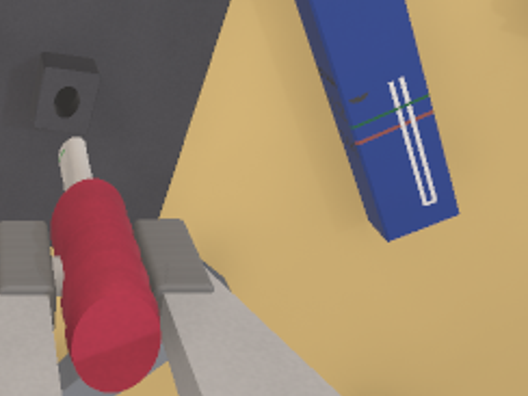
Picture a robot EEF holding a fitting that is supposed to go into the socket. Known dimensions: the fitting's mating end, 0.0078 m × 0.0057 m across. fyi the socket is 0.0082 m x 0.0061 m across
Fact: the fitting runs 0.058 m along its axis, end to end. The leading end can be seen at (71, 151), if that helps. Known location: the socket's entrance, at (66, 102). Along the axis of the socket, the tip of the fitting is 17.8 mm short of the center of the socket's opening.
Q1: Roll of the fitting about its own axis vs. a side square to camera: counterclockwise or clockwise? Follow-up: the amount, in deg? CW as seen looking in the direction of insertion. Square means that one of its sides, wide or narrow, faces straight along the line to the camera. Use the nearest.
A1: clockwise, 14°
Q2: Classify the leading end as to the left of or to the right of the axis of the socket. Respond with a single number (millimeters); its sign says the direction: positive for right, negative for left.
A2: -2
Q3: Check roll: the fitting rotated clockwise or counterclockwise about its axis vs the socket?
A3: counterclockwise
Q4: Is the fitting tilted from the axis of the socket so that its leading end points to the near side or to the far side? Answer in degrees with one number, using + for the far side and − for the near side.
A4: 0
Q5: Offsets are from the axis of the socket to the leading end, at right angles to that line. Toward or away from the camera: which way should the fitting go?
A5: Toward the camera
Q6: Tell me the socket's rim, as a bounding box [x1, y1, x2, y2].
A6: [53, 86, 79, 118]
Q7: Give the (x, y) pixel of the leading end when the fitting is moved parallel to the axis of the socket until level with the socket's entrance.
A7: (62, 116)
